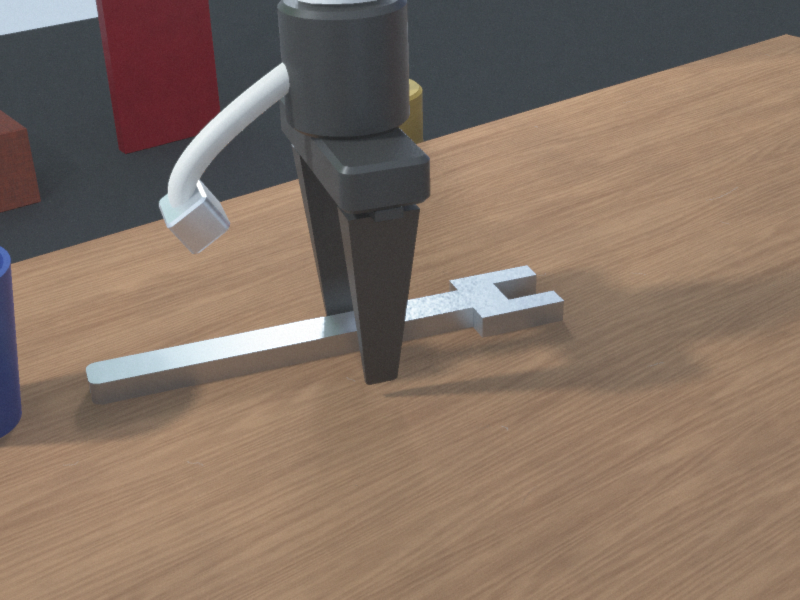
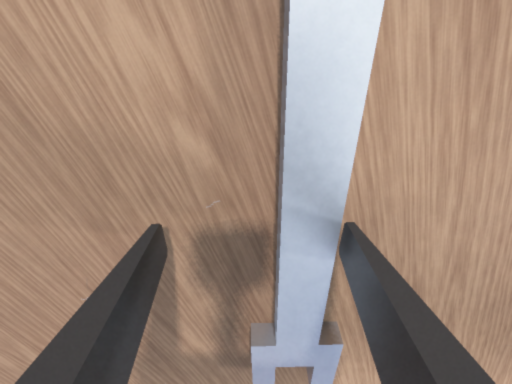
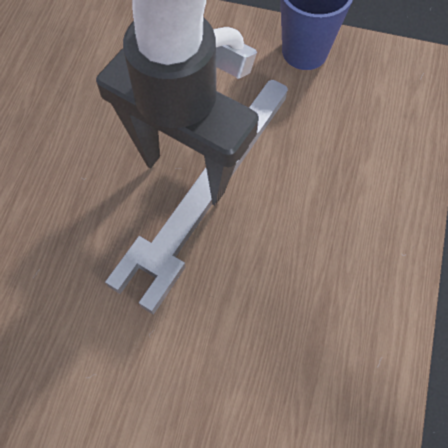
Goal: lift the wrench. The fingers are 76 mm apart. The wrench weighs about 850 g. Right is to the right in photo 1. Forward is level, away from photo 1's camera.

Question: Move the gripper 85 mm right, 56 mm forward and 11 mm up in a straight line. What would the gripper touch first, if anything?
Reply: Nothing
